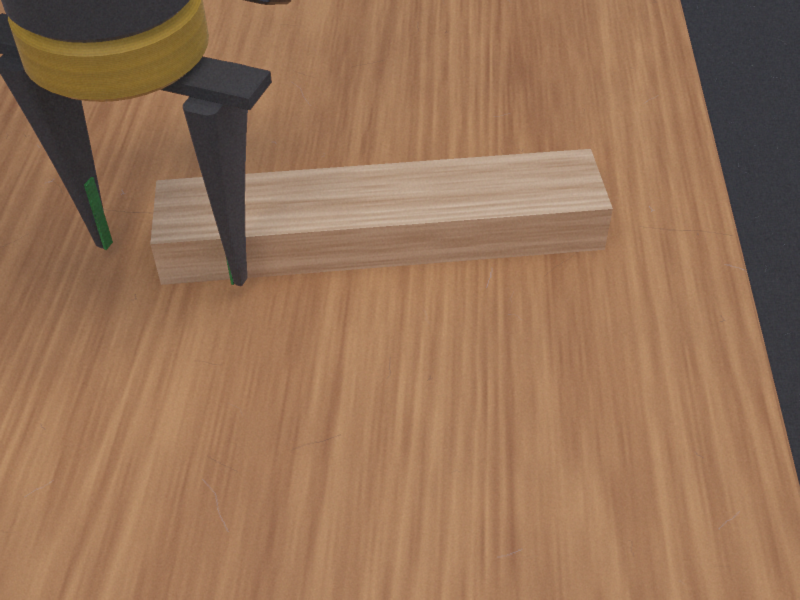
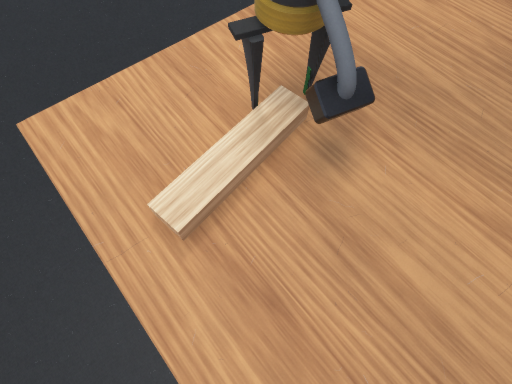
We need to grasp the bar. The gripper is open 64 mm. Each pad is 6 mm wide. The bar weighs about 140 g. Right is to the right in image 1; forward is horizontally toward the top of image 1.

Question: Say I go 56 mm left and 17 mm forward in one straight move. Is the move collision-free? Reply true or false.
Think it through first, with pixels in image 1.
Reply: Path of the gripper's tip: (170, 263) to (56, 238)
Height above the table: 7 mm to 7 mm
After 12 mm, a finger hits the bar at (211, 239).
Answer: false
